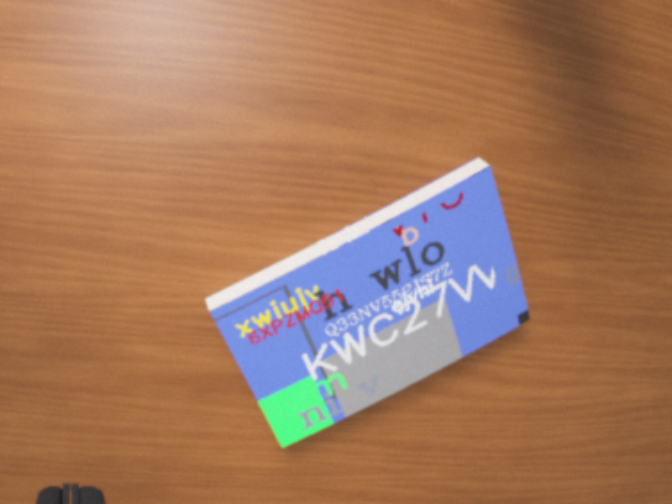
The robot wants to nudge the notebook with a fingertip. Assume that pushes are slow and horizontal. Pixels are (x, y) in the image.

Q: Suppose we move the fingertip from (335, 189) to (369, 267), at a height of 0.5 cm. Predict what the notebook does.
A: It slides along with almost no turn.
